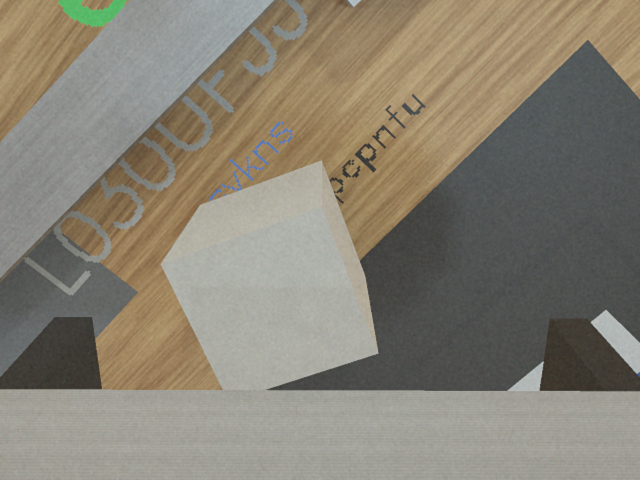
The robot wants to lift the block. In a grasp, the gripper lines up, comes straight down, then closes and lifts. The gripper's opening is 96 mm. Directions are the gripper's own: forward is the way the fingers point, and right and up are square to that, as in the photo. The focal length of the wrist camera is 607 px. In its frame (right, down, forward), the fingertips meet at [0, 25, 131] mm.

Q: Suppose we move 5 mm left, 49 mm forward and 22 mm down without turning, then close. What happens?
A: It slips out as the fingers close.

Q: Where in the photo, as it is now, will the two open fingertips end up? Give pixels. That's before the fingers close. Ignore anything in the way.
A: [146, 334] and [462, 335]
